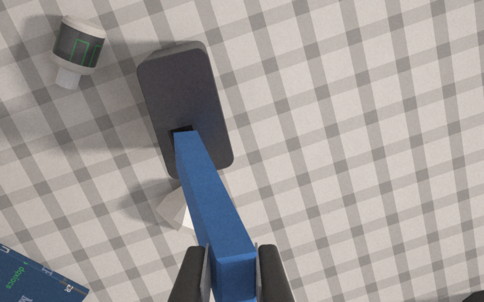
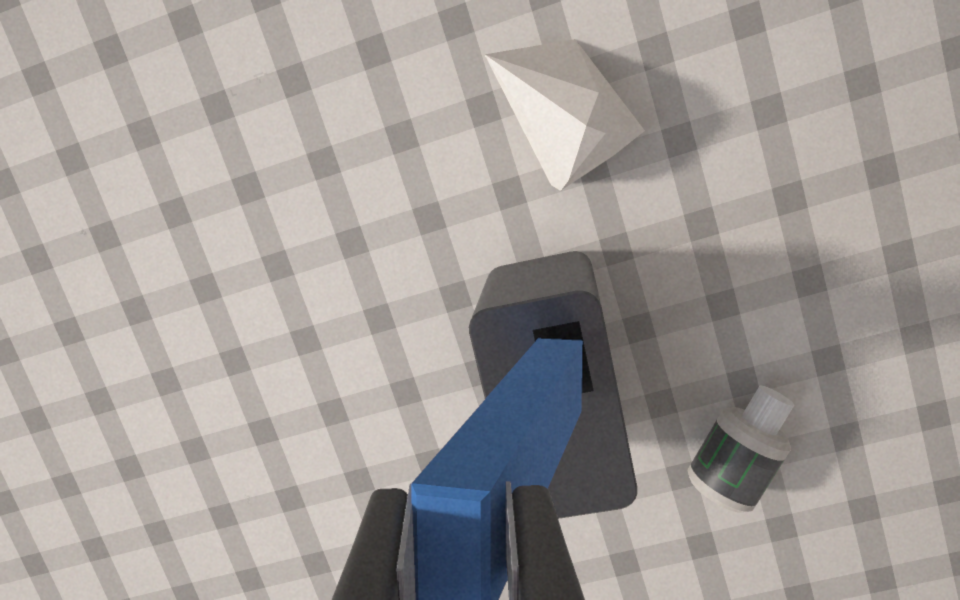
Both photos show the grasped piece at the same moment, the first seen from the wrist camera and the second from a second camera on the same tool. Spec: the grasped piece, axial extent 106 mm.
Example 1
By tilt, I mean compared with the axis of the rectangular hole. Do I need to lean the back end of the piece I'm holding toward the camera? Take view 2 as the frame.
No.

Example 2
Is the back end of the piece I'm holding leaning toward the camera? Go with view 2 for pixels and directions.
Yes.

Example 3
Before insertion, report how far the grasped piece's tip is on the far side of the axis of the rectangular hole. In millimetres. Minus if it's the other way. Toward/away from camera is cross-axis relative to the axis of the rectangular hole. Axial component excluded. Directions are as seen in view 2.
+1.1

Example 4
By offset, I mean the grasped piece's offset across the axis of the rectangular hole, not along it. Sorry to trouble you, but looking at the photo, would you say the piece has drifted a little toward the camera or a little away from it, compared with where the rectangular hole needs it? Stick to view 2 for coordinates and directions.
away

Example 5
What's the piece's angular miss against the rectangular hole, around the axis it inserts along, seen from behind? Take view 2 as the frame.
12 degrees clockwise

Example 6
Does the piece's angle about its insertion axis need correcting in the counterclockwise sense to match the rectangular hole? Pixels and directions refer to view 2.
Yes.

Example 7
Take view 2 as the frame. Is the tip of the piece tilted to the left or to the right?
The tip is tilted to the right.
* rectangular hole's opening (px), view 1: (184, 145)
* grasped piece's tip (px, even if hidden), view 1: (186, 148)
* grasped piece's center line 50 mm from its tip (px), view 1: (203, 193)
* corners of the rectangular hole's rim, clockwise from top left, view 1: (167, 130), (191, 124), (201, 160), (178, 165)
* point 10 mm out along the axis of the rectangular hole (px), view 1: (184, 151)
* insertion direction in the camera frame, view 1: [-0.10, -0.33, 0.94]
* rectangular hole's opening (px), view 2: (563, 360)
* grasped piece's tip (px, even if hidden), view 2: (560, 374)
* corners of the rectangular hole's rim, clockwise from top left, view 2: (532, 329), (579, 320), (593, 391), (547, 399)
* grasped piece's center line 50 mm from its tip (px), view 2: (524, 432)
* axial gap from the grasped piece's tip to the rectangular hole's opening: 8.3 mm
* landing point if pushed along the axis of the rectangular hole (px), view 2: (560, 364)
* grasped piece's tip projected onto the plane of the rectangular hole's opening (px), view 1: (186, 143)

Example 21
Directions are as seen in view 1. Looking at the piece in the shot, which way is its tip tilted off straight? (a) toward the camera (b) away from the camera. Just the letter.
a
